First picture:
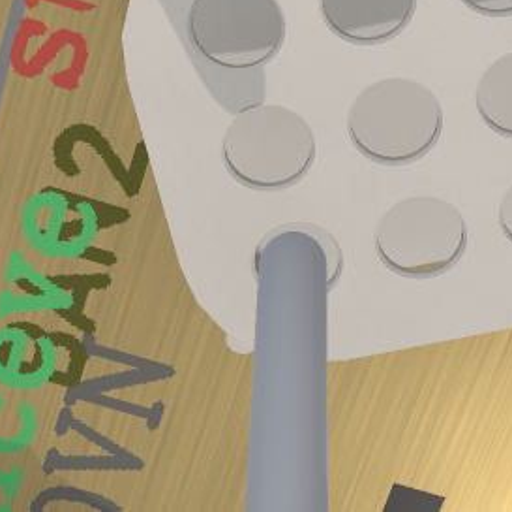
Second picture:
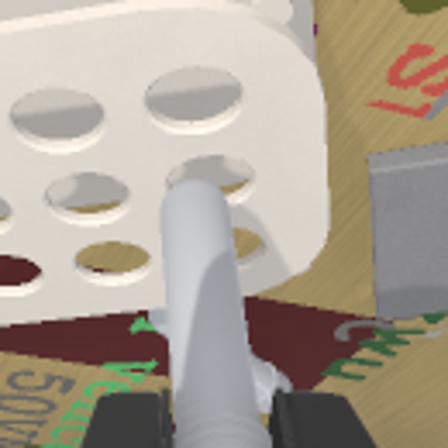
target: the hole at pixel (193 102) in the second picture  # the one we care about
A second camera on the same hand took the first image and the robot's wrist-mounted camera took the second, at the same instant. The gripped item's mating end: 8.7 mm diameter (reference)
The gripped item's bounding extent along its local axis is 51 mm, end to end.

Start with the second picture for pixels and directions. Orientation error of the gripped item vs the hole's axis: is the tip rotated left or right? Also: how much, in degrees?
Left, 2°
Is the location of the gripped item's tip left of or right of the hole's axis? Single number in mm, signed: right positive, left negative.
-0.7
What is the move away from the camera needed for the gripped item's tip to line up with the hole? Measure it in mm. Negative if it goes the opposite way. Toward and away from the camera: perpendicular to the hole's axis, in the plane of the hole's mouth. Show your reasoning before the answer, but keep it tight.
The second picture: tip at [192, 194], hole at [193, 102]
The first picture: tip at [293, 241], hole at [296, 262]
Let g be the gap along the axis, d the offset away from the second picture's camera, and s the offset to the right in the second picture
s ≈ -0.7 mm
In the second picture it looks 11.2 mm out along the axis: 0.77 g + 0.64 d = 11.2
In the first picture it looks -2.6 mm out along the axis: 0.48 g - 0.87 d + 0.14 s = -2.6
Solving: g = 8.3 mm, d = 7.5 mm
So: -7.5
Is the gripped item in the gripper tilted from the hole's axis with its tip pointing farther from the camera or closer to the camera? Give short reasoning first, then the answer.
If it were straight, the gripped item would be seen about 55° from end-on
It's seen about 35° from end-on
Its rear end leans 55 - 35 = 20° closer to the camera, so its tip points farther from the camera
So: Farther
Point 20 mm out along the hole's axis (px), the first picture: [293, 341]
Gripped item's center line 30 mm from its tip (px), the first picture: [288, 445]
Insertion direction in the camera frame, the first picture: [0.01, -0.28, 0.96]
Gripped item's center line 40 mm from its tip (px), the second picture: [217, 421]
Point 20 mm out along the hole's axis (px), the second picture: [200, 238]
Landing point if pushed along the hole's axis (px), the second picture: [190, 140]
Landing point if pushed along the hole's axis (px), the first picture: [295, 212]
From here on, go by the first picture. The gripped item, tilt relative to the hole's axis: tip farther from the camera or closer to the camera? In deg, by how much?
Closer, 20°
